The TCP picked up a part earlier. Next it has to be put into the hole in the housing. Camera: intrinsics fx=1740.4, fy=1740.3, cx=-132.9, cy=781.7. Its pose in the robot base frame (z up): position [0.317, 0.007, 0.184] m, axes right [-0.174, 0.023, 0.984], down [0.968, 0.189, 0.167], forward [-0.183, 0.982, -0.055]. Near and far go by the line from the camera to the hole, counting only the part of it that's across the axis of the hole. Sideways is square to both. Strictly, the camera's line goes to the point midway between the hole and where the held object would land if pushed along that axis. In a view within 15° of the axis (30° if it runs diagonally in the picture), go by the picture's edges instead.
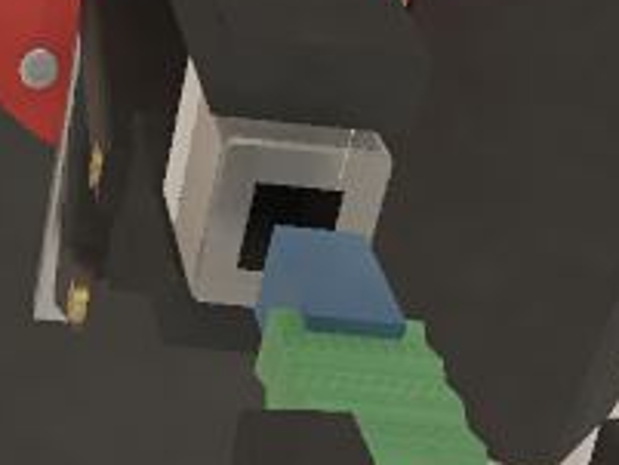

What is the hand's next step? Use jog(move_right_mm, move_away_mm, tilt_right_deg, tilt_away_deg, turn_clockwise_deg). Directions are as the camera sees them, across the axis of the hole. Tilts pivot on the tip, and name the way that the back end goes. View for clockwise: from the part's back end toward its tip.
jog(-0.1, -0.1, 0, -1, 0)
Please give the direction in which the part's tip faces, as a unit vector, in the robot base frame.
[-0.76, 0.64, -0.12]
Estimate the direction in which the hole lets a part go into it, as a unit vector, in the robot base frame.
[-0.76, 0.65, -0.11]
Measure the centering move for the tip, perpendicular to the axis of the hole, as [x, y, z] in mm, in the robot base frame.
[0.0, 0.0, -0.1]
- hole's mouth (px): [289, 230]
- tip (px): [307, 270]
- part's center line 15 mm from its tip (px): [342, 357]
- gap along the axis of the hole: 8.1 mm
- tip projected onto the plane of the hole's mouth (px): [291, 230]
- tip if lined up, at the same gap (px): [305, 270]
